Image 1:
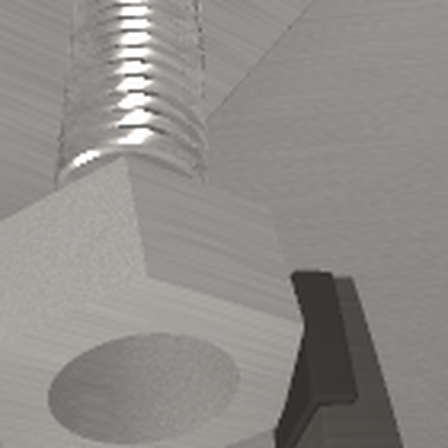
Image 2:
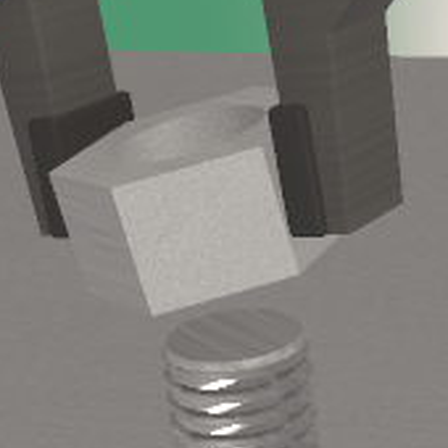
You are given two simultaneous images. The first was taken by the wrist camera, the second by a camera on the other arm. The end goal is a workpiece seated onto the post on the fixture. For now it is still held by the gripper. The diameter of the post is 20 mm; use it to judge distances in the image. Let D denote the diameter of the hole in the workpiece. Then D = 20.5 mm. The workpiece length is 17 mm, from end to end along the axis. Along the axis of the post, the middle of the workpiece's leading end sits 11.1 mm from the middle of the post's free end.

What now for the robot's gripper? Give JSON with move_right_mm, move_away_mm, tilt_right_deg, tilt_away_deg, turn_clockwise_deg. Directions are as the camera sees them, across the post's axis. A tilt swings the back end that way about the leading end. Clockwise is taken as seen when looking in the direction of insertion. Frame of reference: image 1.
{"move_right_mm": 0.0, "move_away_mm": 0.0, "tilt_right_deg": -9, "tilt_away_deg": 5, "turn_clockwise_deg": 0}
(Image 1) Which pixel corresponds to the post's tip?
(129, 203)
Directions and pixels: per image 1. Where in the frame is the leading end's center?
(125, 273)
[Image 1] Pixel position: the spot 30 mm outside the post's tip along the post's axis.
(117, 416)
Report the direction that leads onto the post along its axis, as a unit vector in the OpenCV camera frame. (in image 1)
[0.10, -0.84, 0.53]
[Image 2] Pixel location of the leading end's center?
(225, 255)
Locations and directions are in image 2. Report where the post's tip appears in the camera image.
(234, 334)
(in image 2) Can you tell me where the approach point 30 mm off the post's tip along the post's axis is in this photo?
(209, 115)
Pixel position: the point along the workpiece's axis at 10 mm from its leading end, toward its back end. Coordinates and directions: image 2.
(203, 184)
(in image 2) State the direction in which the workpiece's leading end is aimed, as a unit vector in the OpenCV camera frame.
[0.26, 0.93, 0.27]
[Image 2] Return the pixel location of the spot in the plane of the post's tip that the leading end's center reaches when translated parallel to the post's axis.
(234, 334)
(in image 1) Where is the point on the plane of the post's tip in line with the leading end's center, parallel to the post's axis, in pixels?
(129, 203)
